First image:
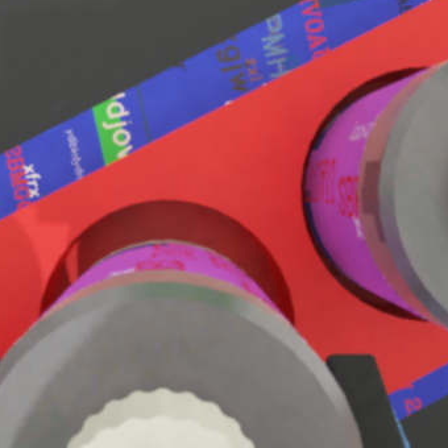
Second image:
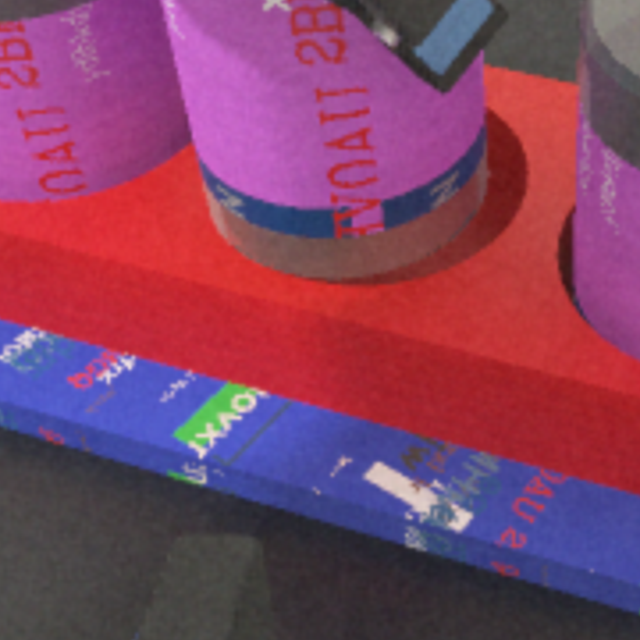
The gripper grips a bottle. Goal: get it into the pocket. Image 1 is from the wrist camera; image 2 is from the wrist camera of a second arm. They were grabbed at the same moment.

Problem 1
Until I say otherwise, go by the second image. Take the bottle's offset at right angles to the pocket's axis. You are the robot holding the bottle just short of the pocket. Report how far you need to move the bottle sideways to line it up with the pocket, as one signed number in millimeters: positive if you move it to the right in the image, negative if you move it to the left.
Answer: +5.5 mm
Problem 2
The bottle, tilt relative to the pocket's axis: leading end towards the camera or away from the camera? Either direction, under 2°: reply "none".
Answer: none
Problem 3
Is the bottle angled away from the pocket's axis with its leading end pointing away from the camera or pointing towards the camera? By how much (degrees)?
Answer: 0°
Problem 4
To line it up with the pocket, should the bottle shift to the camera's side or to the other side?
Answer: the other side
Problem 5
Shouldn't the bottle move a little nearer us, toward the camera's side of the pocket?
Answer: No
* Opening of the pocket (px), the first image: [166, 328]
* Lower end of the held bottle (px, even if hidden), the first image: [165, 355]
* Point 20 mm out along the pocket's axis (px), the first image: [167, 345]
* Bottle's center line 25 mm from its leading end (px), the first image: [164, 382]
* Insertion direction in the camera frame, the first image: [0.00, 0.07, 1.00]
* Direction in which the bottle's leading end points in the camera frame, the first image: [0.01, 0.07, 1.00]
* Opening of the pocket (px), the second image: [376, 174]
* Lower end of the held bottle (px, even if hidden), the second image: [350, 186]
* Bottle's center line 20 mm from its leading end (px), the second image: [340, 110]
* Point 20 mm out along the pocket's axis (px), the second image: [368, 100]
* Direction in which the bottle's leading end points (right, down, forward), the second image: [-0.02, 0.76, 0.65]
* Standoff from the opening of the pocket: 0.6 mm
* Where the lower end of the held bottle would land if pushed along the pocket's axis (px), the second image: [351, 188]
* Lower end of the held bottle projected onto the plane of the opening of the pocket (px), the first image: [165, 355]
